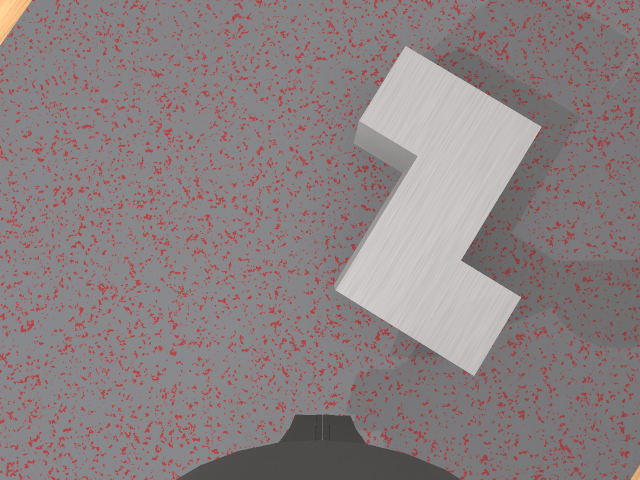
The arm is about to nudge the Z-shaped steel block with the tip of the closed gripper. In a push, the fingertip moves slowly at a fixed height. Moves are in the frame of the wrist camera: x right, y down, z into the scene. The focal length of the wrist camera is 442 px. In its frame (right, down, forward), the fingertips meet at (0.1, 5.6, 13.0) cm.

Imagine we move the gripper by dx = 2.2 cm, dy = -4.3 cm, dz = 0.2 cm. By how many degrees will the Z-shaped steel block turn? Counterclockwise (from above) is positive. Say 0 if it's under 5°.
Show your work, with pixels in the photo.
The push goes from (322, 430) to (397, 283).
In the photo, it goes mostly up.
The center of mass is at (429, 212). Projected to the push's height, it's at (433, 210).
The push's line passes through the center of mass.
Pushing up, through the center of mass, slides it with almost no turn.
Answer: 0
